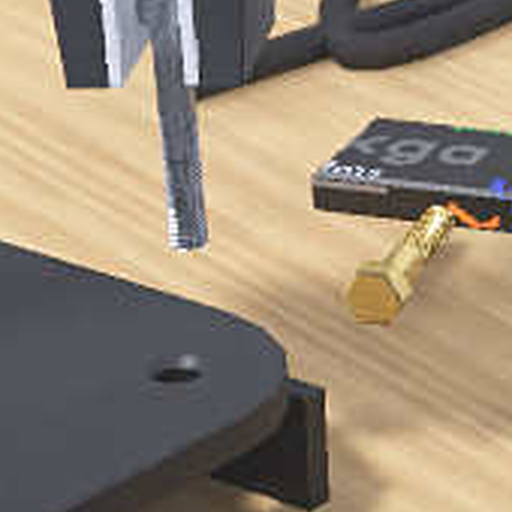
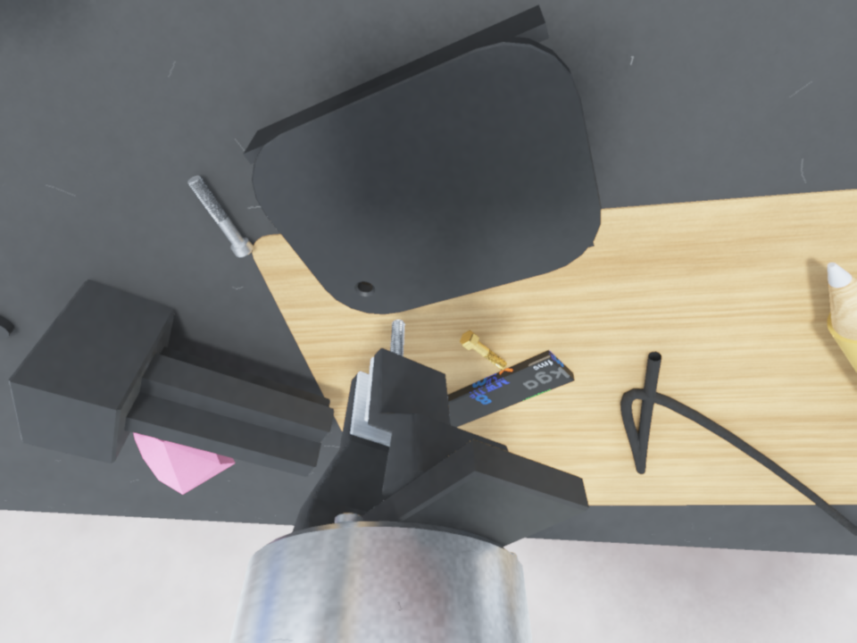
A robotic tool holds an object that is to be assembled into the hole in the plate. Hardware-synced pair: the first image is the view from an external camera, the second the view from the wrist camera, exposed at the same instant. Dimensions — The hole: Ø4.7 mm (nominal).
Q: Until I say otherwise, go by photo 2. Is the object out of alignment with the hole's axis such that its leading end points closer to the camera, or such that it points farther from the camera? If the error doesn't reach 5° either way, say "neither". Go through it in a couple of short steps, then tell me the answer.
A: If it were straight, the object would be seen about 48° from end-on
It's seen about 47° from end-on
Its back end leans 48 - 47 = 1° closer to the camera, so its leading end points farther from the camera
Final answer: neither
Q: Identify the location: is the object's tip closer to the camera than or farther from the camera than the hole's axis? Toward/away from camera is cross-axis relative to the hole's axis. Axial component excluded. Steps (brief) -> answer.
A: Photo 2: leading end at (398, 323), hole at (364, 289)
Photo 1: leading end at (189, 244), hole at (177, 369)
Let g be the gap along the axis, d the offset away from photo 2's camera, and s the offset to the right in photo 2
s ≈ 11.8 mm
In photo 2 it looks 8.4 mm out along the axis: 0.71 g + 0.71 d - 0.04 s = 8.4
In photo 1 it looks 2.0 mm across the axis (right is positive): 0.98 d - 0.21 s = 2.0
Solving: g = 7.9 mm, d = 4.6 mm
Final answer: Farther
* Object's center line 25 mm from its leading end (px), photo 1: (167, 9)
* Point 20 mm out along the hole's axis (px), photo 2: (355, 338)
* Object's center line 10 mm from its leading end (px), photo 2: (396, 348)
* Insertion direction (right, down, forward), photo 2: [0.05, -0.74, 0.67]
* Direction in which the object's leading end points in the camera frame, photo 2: [0.00, -0.73, 0.68]
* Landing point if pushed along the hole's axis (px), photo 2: (400, 305)
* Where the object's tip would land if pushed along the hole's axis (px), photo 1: (193, 317)
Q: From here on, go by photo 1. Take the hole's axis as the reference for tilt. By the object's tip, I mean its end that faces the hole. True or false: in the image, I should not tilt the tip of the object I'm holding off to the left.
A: False
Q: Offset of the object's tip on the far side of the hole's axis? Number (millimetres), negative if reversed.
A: +12.5
